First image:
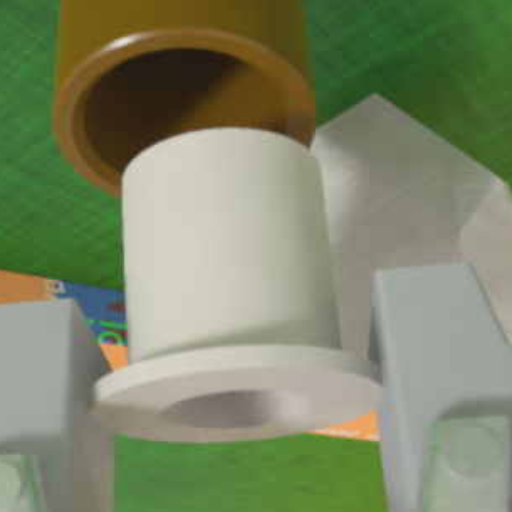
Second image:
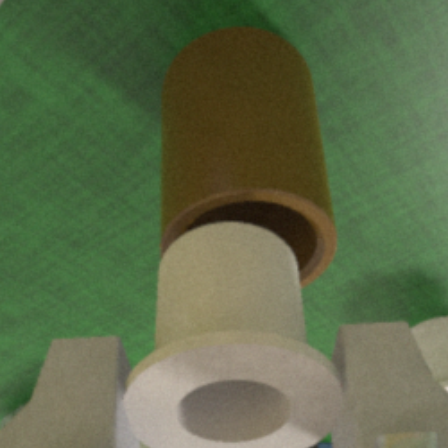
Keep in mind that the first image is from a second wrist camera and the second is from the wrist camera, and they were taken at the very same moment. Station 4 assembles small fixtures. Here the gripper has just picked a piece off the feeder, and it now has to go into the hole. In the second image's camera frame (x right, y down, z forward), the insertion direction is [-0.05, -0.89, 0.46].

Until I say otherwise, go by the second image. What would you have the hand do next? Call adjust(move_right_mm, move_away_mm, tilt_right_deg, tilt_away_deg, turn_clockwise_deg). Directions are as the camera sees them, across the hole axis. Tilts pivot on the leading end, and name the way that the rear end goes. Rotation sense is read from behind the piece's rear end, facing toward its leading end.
adjust(3.6, 2.1, 0, 9, 0)
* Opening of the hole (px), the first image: (186, 134)
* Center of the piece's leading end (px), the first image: (222, 184)
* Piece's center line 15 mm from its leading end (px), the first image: (231, 310)
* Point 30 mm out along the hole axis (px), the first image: (192, 375)
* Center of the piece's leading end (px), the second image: (228, 277)
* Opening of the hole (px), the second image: (248, 254)
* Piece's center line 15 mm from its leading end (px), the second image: (231, 350)
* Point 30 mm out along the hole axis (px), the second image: (260, 419)
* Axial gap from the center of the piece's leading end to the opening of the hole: 5.9 mm
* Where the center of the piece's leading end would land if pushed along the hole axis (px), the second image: (226, 248)
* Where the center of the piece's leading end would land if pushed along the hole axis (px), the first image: (220, 142)
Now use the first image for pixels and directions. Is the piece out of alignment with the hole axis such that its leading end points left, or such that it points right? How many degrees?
1 degree left
